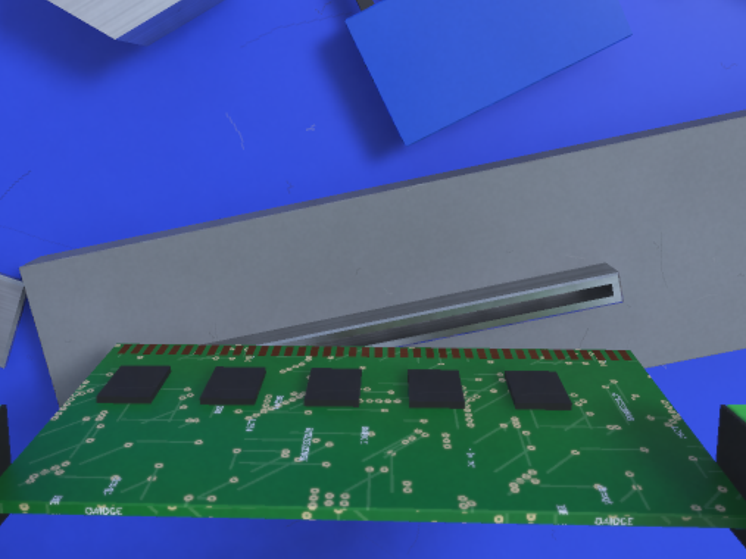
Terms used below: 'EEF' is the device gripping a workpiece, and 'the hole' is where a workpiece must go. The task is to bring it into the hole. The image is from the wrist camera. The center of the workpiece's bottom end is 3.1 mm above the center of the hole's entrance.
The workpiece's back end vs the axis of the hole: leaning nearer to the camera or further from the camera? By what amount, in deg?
further, 4.5°

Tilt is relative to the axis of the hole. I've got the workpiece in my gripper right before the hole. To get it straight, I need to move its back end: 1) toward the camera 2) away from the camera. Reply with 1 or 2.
1

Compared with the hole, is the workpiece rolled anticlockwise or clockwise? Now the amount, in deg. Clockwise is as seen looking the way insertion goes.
clockwise, 11.9°

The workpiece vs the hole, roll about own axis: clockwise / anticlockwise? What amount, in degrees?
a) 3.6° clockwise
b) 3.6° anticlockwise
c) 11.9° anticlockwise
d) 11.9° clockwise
d

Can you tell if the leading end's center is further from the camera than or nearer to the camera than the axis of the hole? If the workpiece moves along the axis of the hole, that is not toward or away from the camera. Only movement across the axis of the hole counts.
further

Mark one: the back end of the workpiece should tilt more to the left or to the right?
right
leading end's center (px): [370, 350]
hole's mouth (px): [364, 339]
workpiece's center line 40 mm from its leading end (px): [361, 511]
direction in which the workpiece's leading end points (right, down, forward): [0.03, -0.23, 0.97]
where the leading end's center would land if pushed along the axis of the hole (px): [370, 344]
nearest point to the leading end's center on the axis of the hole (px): [364, 346]
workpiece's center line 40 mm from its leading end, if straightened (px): [374, 484]
